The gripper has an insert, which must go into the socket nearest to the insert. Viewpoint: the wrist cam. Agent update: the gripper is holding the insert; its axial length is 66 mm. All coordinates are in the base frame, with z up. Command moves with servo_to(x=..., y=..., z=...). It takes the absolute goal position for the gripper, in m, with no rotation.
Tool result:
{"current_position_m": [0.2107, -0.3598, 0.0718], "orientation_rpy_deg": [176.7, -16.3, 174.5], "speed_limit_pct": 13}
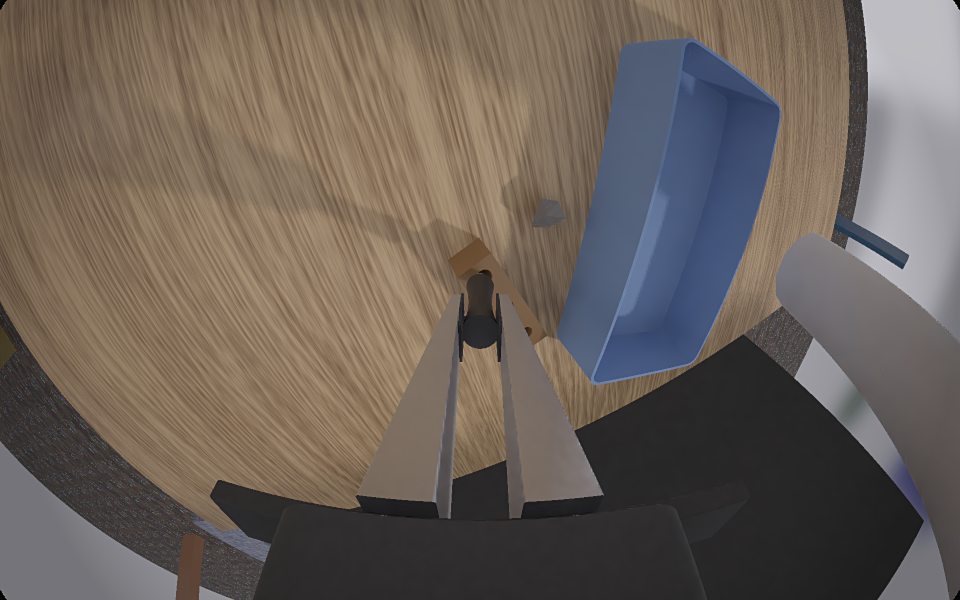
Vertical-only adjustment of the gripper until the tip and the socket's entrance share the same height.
servo_to(x=0.2107, y=-0.3598, z=0.0704)

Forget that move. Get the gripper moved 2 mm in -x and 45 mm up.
servo_to(x=0.2087, y=-0.3598, z=0.1168)

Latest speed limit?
13%
